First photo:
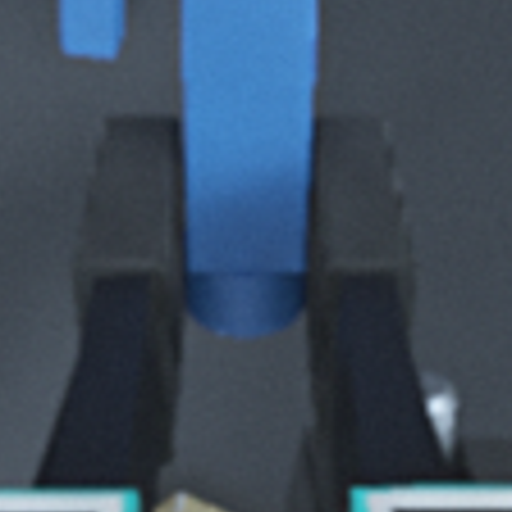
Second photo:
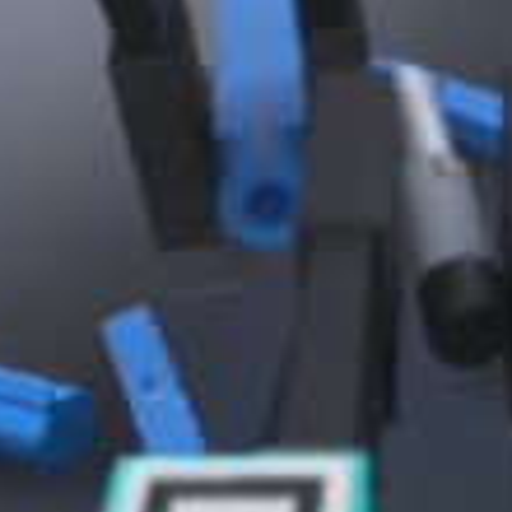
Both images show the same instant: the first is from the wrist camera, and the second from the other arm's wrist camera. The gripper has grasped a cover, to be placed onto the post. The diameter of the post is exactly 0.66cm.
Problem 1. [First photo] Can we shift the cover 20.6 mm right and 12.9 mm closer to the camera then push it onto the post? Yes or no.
Yes. It's already straight, so go ahead.

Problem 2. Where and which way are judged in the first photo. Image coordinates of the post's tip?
[424, 385]

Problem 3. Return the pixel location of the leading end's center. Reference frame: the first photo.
[245, 300]

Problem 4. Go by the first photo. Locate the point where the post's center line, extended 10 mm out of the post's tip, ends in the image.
[432, 313]

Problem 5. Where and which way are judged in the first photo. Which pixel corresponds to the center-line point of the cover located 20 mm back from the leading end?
[246, 154]

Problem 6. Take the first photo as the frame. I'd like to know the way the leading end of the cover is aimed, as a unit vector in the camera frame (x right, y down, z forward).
[-0.03, 0.85, 0.52]

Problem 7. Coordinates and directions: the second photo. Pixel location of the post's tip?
[404, 85]

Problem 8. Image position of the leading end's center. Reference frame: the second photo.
[270, 204]

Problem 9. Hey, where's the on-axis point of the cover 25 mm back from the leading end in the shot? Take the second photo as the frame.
[265, 109]

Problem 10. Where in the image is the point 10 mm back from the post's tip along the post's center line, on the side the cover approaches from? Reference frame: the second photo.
[393, 49]

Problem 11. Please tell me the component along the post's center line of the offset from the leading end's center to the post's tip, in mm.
0.2

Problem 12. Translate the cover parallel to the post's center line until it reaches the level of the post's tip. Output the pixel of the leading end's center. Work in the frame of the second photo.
[270, 205]

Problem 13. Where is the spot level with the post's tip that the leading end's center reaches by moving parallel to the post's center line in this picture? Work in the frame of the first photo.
[245, 302]
